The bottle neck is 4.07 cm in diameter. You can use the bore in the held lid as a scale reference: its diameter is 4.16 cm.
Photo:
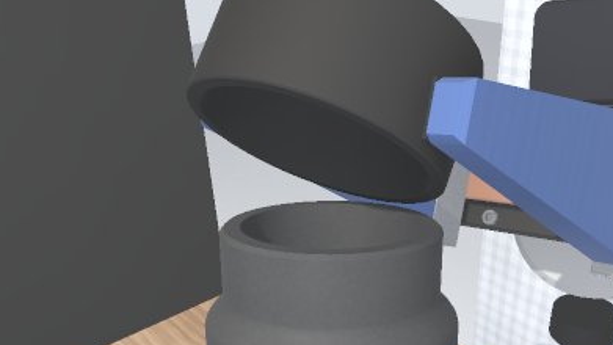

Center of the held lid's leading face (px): (315,149)
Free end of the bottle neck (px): (331,223)
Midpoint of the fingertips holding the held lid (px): (309,104)
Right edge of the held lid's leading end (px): (442,194)
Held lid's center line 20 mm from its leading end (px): (353,46)
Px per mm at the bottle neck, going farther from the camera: 1.3
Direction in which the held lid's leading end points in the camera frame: [-0.33, 0.93, -0.14]
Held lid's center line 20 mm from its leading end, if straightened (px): (313,25)
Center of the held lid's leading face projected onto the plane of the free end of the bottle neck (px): (316,228)
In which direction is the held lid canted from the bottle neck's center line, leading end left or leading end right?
Left
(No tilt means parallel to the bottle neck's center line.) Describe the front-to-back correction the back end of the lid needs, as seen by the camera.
Leaning toward the camera
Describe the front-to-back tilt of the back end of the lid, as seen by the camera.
Leaning away from the camera
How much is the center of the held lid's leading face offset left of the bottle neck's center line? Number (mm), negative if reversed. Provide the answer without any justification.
+2.8
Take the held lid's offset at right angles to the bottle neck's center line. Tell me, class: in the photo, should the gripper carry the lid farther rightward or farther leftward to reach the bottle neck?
It should carry it farther rightward.
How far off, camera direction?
3.5 mm too close to the camera.
